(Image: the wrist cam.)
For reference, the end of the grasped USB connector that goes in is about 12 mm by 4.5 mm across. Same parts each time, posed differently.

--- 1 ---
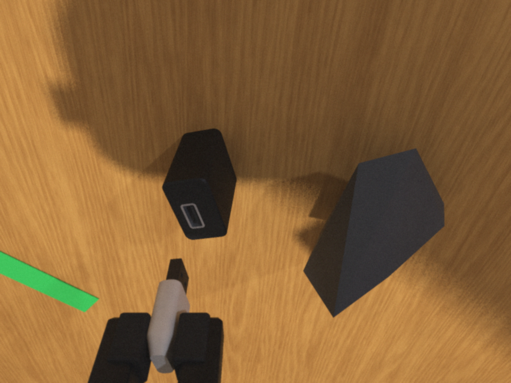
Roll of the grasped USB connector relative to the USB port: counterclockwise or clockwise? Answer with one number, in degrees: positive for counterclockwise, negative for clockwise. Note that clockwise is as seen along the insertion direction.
-6

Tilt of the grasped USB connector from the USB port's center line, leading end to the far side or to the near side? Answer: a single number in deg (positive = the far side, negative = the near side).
2

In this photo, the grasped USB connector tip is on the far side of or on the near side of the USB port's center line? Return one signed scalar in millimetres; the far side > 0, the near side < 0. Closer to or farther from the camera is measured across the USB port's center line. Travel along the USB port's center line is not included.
3.1

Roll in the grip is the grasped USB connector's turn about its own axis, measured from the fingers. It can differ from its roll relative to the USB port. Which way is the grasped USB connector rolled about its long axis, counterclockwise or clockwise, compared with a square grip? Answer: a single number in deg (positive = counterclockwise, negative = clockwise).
8
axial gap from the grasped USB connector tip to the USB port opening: 26.0 mm

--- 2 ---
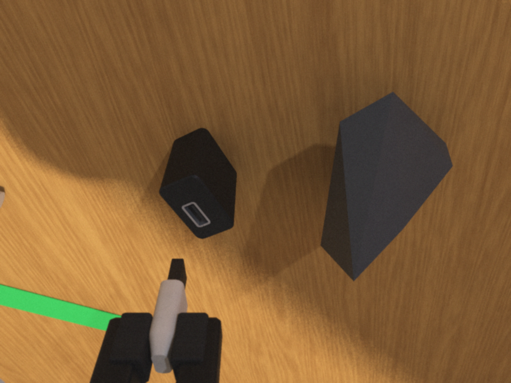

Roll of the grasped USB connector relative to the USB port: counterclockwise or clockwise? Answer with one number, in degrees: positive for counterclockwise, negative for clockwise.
-27

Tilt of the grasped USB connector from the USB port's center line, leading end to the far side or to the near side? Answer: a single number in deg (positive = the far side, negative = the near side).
0

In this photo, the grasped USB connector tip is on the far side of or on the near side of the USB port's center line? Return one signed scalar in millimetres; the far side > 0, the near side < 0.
2.5

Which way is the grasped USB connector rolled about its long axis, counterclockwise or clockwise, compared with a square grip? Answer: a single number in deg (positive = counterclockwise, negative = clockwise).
0
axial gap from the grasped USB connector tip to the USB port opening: 28.6 mm

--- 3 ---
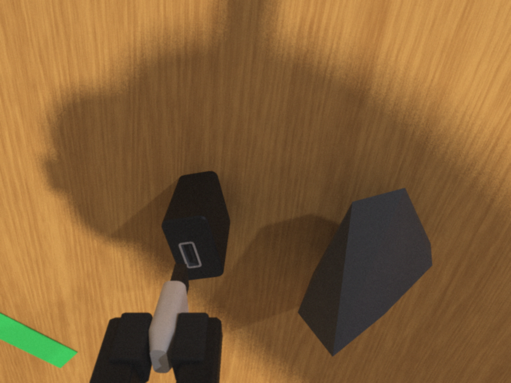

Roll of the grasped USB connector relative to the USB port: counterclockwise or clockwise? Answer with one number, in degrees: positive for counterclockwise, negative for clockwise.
-11

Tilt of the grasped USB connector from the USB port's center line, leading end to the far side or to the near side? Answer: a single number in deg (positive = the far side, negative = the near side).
0

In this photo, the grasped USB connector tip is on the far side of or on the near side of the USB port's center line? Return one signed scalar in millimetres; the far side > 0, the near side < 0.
-4.4

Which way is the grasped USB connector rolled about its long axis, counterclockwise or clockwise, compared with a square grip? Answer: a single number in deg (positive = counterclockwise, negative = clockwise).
0
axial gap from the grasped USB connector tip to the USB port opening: 16.9 mm

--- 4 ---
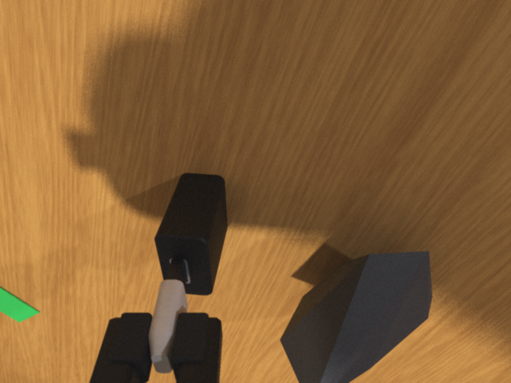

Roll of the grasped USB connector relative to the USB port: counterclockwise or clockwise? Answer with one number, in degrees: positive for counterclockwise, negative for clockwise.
1

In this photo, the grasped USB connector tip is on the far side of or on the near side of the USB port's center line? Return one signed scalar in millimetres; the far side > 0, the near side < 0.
-2.1

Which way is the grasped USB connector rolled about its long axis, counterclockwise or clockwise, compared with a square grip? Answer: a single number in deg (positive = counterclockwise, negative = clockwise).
1
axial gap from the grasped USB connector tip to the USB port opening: 0.4 mm

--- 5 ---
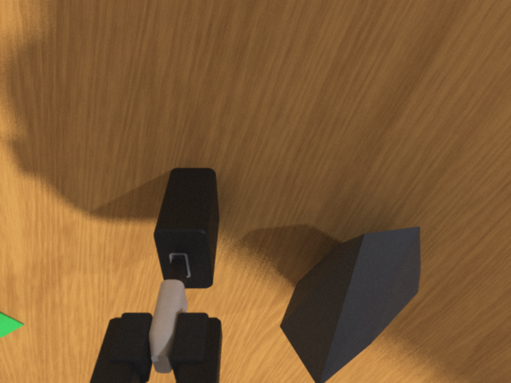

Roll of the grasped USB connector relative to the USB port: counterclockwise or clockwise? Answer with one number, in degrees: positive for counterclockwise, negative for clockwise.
0

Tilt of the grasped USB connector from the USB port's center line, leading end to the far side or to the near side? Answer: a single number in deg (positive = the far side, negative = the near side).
0

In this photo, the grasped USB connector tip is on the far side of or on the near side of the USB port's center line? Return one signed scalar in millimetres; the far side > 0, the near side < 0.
0.0

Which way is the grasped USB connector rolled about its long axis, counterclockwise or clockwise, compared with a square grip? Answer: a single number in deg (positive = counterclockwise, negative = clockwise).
0
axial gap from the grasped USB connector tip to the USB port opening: 1.4 mm

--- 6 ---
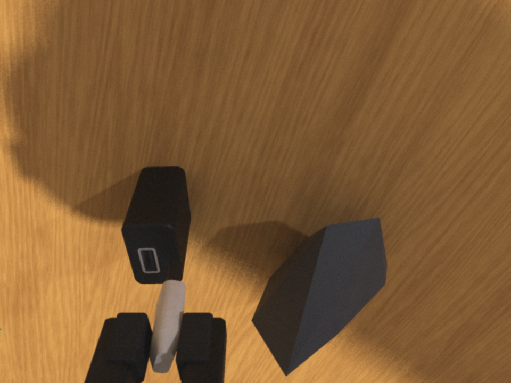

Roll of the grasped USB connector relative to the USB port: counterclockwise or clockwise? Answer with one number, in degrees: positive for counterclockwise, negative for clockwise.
-18

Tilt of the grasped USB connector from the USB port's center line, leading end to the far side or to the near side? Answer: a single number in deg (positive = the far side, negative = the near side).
3

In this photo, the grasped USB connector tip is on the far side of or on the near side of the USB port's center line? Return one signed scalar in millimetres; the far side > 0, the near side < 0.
-3.0

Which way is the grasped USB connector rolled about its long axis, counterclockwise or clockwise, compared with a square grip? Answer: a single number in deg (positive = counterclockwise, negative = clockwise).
-18
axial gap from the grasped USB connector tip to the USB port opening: 6.0 mm

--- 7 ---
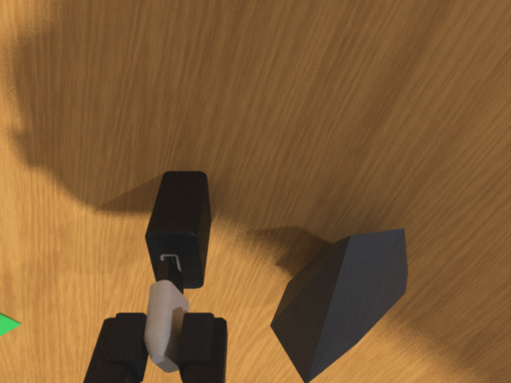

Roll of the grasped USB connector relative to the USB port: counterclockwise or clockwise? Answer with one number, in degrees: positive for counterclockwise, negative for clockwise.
22

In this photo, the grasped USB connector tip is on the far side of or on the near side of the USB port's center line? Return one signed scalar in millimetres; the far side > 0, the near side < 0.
-4.1

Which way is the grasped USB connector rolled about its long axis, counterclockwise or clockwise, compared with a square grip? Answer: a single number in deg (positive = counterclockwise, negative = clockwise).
22
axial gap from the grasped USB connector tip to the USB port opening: 4.3 mm

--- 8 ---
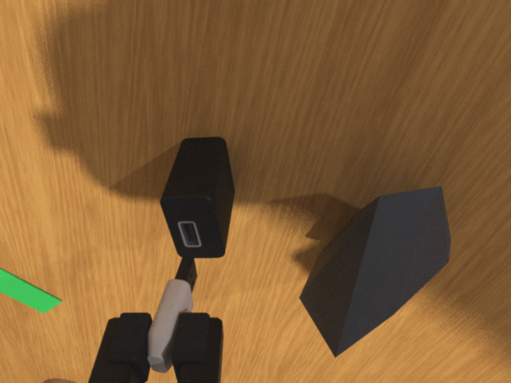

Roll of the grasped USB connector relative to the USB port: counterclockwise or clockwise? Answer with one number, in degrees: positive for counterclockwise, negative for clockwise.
-6

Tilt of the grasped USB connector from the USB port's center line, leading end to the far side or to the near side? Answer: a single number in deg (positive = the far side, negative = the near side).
-3

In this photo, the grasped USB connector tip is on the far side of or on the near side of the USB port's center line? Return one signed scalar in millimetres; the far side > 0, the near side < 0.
7.6

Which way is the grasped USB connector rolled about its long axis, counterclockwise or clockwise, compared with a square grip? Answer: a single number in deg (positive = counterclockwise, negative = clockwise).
0
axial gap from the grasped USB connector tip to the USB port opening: 8.8 mm
